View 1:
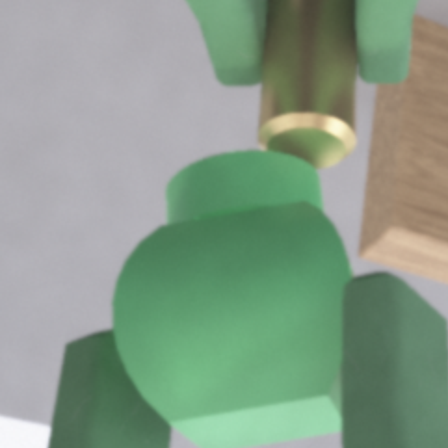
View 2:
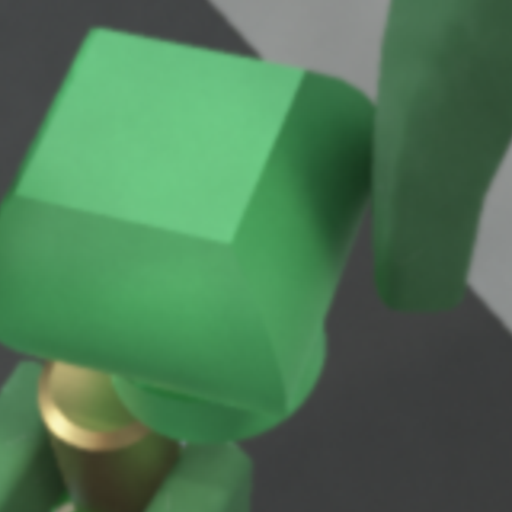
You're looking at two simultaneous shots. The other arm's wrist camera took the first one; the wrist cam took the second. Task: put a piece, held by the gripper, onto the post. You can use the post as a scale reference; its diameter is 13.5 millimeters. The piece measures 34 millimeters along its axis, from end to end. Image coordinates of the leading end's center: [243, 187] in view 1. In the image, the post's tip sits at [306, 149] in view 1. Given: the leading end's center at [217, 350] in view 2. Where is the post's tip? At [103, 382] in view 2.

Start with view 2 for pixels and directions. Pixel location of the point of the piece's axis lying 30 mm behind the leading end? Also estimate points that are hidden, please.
[168, 159]
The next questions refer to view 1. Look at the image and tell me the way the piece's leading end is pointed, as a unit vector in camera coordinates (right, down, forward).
[-0.15, -0.86, 0.49]
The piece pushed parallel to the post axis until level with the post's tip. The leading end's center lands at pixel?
[244, 177]
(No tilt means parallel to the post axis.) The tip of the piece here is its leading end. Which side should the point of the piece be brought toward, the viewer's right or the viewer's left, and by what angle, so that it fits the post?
The viewer's right, 8°
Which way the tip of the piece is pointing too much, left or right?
It points too much to the left.
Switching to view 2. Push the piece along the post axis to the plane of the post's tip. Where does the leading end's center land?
[217, 358]
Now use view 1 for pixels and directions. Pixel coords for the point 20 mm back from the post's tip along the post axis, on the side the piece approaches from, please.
[300, 284]
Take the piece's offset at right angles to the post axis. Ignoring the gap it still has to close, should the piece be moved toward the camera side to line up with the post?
Yes
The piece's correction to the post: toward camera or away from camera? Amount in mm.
Toward camera, 8.3 mm.
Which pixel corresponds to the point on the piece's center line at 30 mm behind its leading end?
[261, 398]
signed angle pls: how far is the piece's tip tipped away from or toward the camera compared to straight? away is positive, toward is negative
-2°
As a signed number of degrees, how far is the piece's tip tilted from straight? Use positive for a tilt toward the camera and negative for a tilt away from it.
+2°
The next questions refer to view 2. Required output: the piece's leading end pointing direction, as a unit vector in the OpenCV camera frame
[0.09, 0.48, 0.87]
